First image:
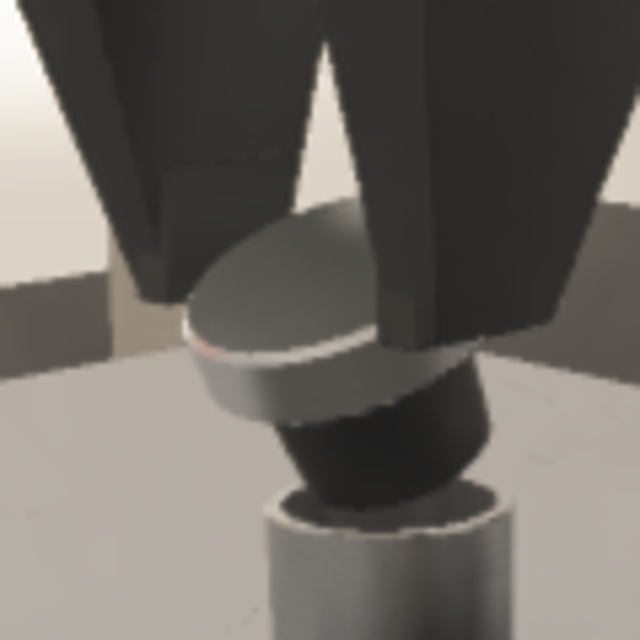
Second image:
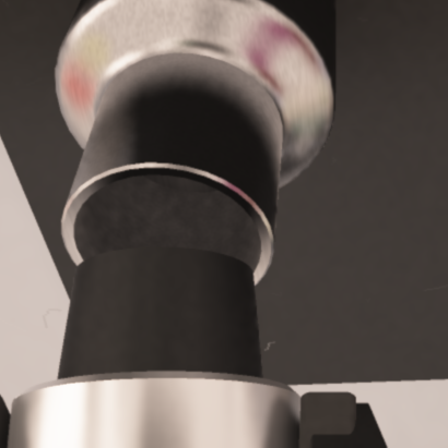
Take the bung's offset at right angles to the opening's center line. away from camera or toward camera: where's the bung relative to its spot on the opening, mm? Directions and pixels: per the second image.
toward camera, 0.9 mm
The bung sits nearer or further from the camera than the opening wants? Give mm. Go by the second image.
Nearer, 0.9 mm.
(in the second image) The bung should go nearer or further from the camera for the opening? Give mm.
Further, 0.9 mm.
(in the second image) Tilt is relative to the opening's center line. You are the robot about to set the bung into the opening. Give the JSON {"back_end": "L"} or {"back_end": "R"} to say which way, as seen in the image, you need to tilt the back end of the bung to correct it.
{"back_end": "L"}
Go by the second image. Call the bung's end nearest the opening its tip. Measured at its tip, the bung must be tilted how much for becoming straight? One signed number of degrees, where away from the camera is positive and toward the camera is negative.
+23°
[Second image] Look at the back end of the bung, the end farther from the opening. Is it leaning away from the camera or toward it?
Away
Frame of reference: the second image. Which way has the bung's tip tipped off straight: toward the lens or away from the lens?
Toward the lens, by 23°.
